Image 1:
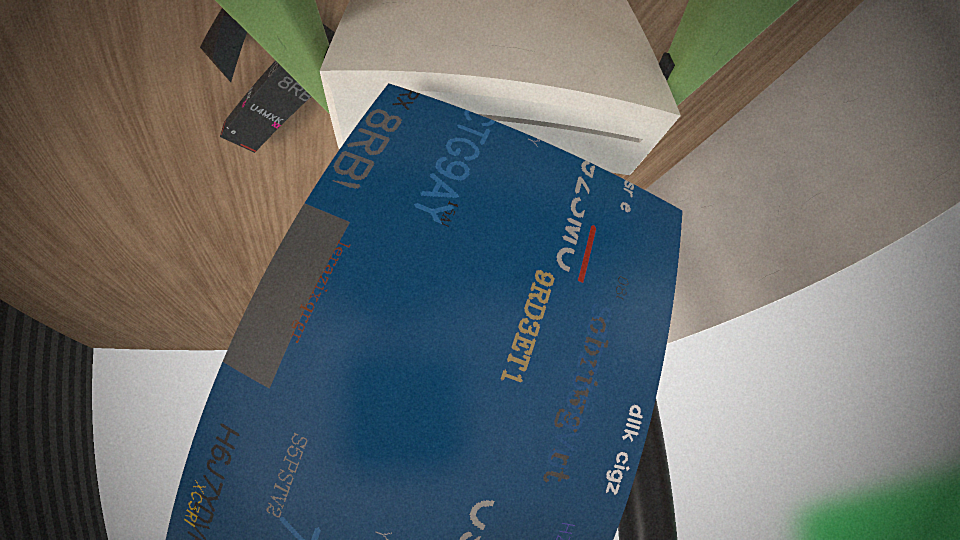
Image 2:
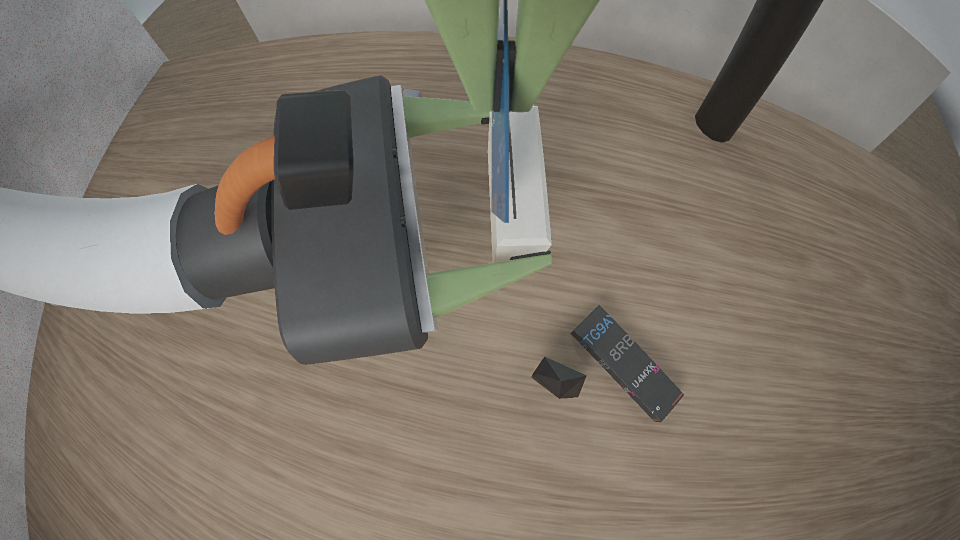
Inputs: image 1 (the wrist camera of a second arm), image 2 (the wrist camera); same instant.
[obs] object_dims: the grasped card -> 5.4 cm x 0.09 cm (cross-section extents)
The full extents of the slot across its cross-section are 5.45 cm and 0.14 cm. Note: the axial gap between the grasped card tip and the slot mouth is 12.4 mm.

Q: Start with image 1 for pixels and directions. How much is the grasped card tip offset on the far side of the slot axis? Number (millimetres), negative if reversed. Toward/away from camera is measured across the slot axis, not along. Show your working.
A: Image 1: tip at (542, 141), slot at (521, 121)
Image 2: tip at (492, 149), slot at (511, 162)
Let g be the gap along the axis, d the offset away from image 1's camera, and s the offset to the right in image 1
s ≈ 3.3 mm
In image 1 it looks 3.6 mm out along the axis: 0.75 g + 0.67 d - 0.02 s = 3.6
In image 2 it looks -8.9 mm across the axis (right is positive): 0.85 d - 0.53 s = -8.9
Solving: g = 12.4 mm, d = -8.4 mm
Answer: -8.4
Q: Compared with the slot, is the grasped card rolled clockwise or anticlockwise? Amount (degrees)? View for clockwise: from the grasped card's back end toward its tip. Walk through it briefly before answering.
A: Across its tip, its midline runs from (396, 86) to (674, 207)
Matched to the slot, that would run from (396, 90) to (677, 205)
So it's rolled about 2° clockwise
Answer: 2 degrees clockwise
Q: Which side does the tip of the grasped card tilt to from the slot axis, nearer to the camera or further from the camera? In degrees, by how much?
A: 8 degrees further
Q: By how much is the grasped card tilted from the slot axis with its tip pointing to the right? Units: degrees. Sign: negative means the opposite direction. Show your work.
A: Tip at (542, 141)
50 mm back along its center line: (420, 469)
If it were straight, that would be at (563, 485)
The difference has a component of 136.1 px to the left
At about 8.43 px/mm, that's 136.1 / 8.43 = 16.1 mm
Its back end leans asin(16.1 / 50) = 19° that way, so its tip points to the right
Answer: +19
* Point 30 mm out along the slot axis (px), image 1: (532, 264)
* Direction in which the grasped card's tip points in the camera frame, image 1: [0.33, -0.86, 0.38]
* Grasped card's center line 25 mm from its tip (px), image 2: (495, 139)
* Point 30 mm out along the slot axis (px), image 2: (517, 128)
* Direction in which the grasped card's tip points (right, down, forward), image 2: [0.00, -0.18, 0.98]
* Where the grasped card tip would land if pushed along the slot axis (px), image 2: (491, 162)
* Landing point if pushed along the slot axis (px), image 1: (535, 89)
